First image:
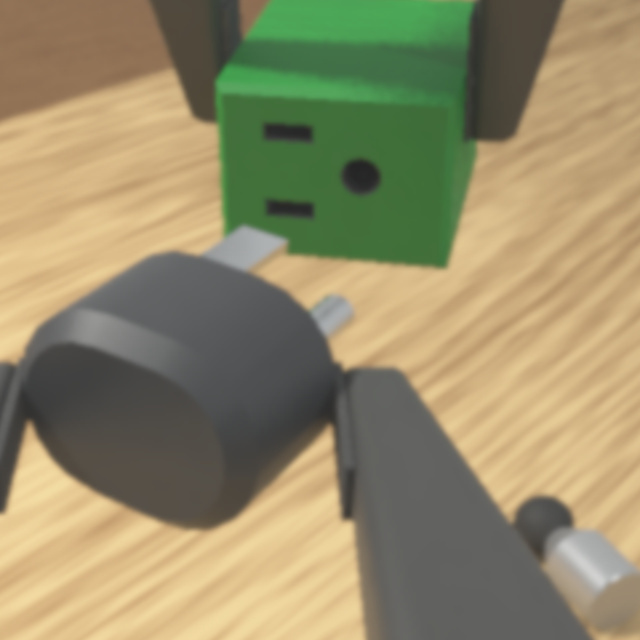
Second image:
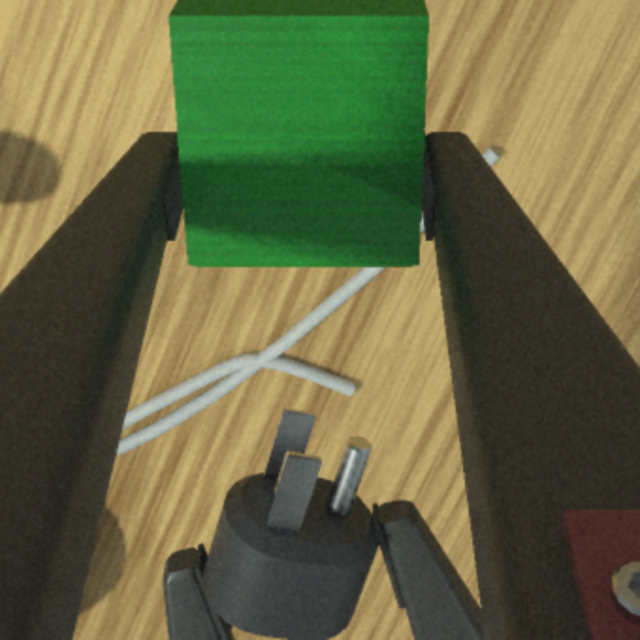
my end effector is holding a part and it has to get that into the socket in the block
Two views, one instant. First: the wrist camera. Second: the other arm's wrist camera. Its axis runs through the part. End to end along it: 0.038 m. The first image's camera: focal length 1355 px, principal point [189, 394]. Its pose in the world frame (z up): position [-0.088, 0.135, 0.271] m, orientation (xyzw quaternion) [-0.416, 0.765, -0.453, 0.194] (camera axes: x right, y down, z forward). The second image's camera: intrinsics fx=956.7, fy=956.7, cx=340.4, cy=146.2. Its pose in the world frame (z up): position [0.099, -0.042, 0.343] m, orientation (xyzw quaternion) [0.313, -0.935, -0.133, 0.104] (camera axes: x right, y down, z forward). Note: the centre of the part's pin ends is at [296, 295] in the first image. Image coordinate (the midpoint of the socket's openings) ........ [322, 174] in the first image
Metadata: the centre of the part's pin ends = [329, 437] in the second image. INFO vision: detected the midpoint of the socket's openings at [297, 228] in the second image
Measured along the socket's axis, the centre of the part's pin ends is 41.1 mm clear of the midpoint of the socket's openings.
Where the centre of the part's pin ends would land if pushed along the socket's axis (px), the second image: [328, 240]
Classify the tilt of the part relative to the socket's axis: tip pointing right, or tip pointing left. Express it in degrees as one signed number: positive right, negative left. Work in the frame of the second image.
+16.2
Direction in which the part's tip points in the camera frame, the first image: [0.53, -0.42, 0.73]
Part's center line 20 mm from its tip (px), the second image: [300, 524]
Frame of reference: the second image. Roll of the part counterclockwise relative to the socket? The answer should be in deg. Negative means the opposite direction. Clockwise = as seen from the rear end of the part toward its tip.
-5.6
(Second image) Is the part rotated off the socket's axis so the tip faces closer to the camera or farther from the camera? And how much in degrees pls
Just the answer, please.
5.8° farther
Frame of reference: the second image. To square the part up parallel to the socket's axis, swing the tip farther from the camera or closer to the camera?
Closer
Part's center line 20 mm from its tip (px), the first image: [212, 361]
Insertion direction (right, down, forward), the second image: [0.00, -0.91, -0.42]
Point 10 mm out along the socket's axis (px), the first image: [308, 204]
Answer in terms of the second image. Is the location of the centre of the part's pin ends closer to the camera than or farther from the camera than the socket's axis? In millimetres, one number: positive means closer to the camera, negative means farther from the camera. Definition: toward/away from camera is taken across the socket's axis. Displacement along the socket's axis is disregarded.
+4.0
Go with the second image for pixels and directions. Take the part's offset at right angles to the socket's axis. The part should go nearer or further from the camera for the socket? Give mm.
Further, 4.0 mm.
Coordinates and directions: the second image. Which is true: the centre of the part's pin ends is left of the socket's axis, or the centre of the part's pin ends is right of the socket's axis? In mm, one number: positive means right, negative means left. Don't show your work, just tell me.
+5.1
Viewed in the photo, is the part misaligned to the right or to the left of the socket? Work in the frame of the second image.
Right
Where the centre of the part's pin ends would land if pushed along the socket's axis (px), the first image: [356, 153]
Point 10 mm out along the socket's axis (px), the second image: [298, 279]
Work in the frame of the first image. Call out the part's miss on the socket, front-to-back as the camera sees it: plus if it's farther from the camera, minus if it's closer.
-5.4 mm
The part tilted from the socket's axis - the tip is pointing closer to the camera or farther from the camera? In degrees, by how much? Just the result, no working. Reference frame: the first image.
0.1° closer
